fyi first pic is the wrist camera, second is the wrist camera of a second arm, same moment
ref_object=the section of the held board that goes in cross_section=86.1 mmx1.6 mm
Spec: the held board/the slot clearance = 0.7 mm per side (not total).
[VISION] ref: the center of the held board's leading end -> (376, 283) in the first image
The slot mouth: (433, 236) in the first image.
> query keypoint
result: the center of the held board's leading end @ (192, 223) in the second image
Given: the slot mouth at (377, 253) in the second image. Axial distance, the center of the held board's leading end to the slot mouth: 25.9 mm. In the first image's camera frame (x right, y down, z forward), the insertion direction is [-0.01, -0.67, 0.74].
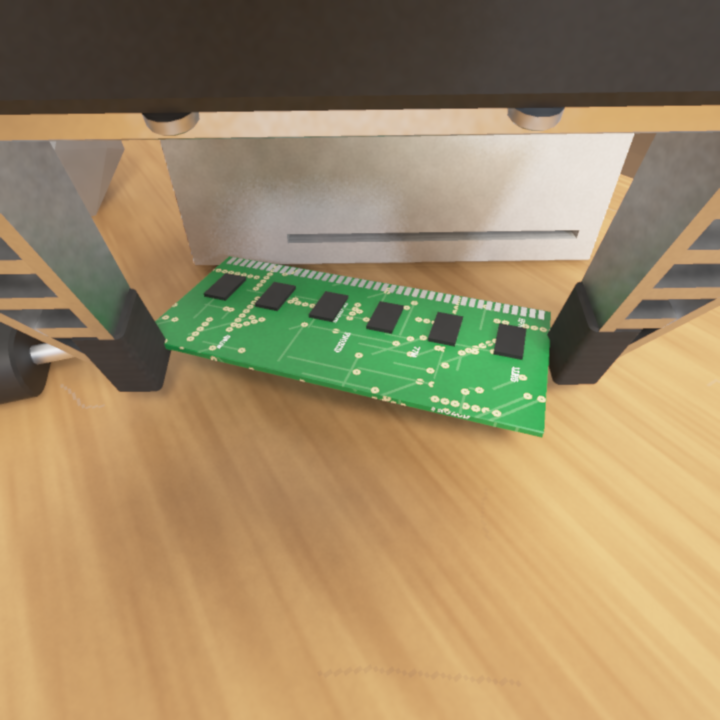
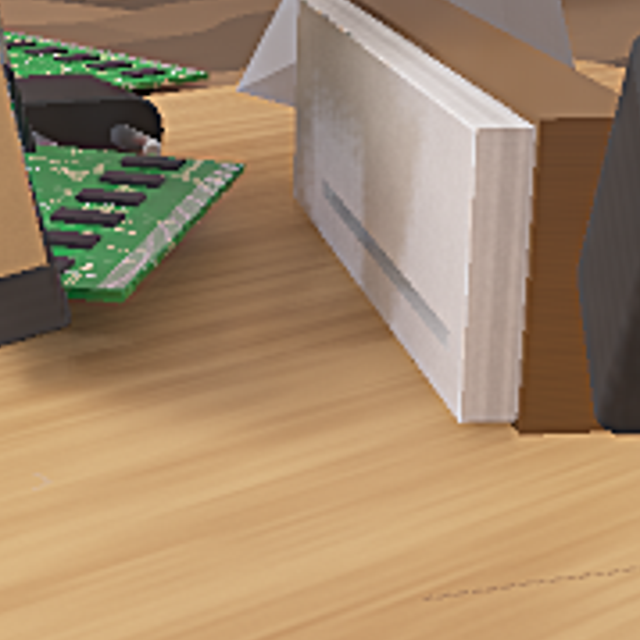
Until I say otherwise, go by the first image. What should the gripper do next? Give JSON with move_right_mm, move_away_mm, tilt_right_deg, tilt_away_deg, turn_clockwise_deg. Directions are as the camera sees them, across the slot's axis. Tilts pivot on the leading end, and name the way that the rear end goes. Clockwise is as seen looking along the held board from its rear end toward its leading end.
{"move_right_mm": 17.6, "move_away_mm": 4.2, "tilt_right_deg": 19, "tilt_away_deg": 6, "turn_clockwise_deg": 0}
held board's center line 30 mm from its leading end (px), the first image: (334, 354)
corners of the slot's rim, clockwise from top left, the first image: (289, 234), (577, 229), (574, 239), (290, 243)
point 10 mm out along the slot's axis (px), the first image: (437, 253)
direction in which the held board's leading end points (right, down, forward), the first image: [0.32, -0.62, 0.72]
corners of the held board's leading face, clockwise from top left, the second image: (243, 166), (242, 174), (126, 299), (126, 288)
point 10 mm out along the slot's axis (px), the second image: (312, 254)
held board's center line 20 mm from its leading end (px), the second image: (70, 212)
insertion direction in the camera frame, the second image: [0.99, -0.03, 0.16]
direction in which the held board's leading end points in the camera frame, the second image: [0.98, 0.10, -0.16]
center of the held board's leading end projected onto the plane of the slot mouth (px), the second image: (353, 220)
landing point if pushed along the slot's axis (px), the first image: (372, 236)
